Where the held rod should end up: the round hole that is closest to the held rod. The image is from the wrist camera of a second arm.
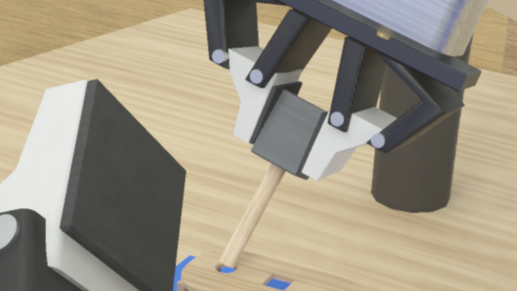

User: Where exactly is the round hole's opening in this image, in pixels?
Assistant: (226,267)

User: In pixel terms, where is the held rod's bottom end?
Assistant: (226,264)

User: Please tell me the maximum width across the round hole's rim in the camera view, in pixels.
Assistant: 20 px

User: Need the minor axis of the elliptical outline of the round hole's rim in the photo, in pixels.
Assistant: 10 px

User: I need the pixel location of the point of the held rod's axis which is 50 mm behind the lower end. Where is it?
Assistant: (296,134)

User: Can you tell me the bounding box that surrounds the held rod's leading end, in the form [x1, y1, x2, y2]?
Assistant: [219, 260, 233, 268]

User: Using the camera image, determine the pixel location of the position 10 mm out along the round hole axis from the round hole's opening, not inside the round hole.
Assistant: (227,241)

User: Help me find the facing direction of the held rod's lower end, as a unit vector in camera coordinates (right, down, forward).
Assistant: [-0.47, 0.88, -0.03]

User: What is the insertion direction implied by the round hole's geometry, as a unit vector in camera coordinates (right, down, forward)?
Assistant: [-0.07, 0.93, 0.36]

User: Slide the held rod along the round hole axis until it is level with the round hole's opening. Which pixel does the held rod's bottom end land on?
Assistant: (226,268)

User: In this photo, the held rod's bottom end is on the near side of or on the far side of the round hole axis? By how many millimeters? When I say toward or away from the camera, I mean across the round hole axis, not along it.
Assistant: Near side, 0.7 mm

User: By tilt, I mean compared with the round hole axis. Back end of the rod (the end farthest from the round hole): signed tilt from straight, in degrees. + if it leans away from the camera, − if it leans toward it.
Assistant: 20°

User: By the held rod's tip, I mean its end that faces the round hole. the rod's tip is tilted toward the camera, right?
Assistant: yes

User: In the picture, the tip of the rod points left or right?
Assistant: left

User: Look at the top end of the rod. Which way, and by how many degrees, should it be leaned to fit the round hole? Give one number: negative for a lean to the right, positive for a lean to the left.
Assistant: +27°
